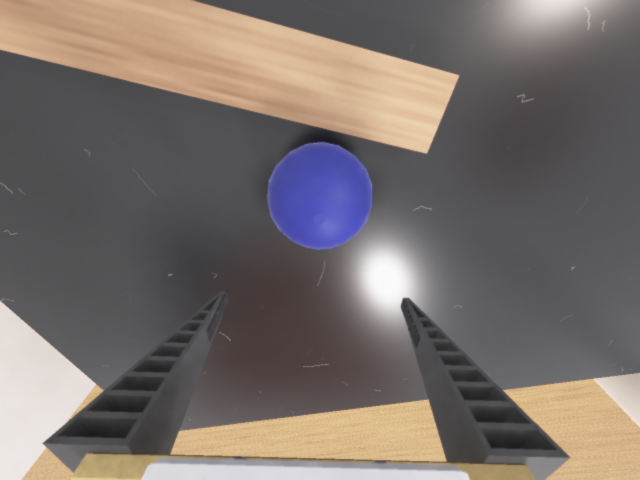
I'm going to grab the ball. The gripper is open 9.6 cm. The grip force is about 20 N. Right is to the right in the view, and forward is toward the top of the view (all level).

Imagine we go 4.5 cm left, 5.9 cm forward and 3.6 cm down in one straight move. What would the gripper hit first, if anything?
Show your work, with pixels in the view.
Path of the gripper's tip: [315, 299] to [235, 174]
Height above the table: 6.7 cm to 3.1 cm
After 4.4 cm, a finger hits the ball at [358, 229].
Answer: The ball
